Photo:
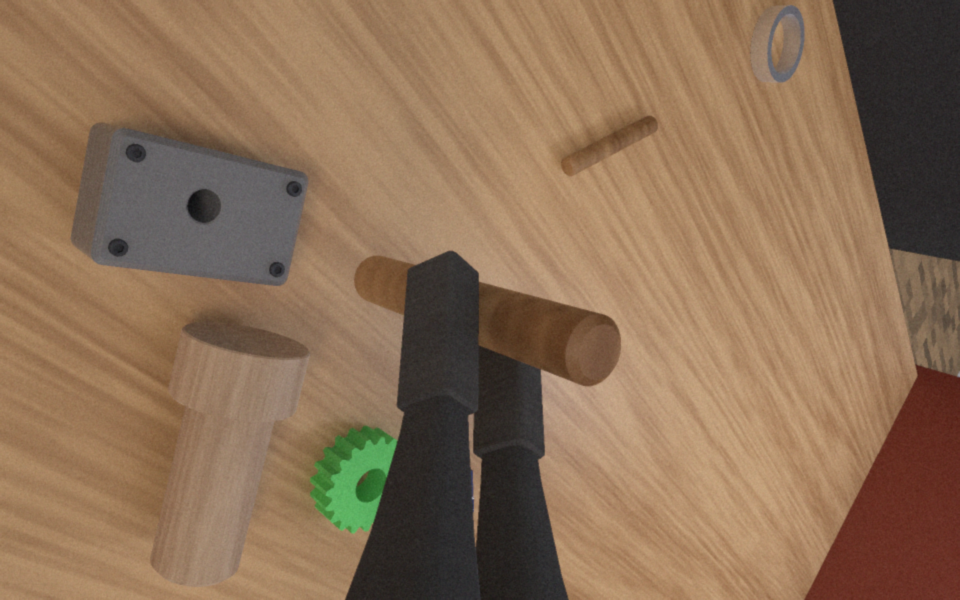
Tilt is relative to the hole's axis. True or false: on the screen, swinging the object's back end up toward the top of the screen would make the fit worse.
True

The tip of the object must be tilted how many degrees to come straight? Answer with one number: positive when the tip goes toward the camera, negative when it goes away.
+9.2°

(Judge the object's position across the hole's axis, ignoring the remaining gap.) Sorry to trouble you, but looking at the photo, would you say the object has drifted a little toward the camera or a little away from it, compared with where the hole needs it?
toward

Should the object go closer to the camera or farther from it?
Farther

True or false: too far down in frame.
True

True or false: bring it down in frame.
False
